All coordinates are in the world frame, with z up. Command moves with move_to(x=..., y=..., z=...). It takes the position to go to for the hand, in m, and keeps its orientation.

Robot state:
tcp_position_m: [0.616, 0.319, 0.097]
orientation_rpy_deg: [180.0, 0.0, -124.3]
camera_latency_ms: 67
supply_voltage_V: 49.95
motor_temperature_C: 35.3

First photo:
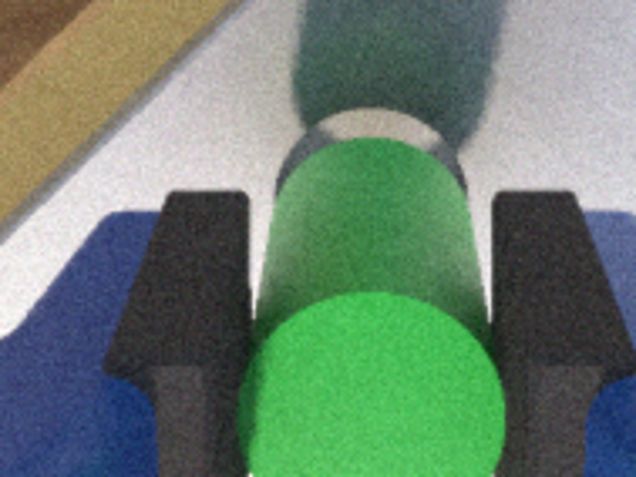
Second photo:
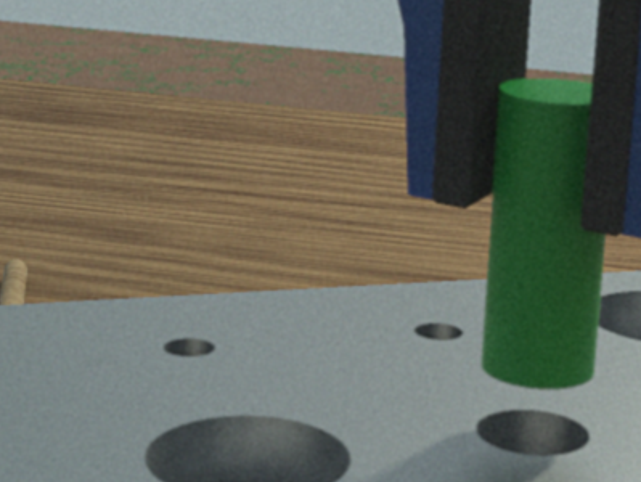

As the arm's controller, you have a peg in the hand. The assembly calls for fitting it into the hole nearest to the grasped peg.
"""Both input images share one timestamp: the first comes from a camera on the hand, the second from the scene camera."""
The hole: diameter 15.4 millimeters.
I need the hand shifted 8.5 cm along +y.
move_to(x=0.616, y=0.404, z=0.097)
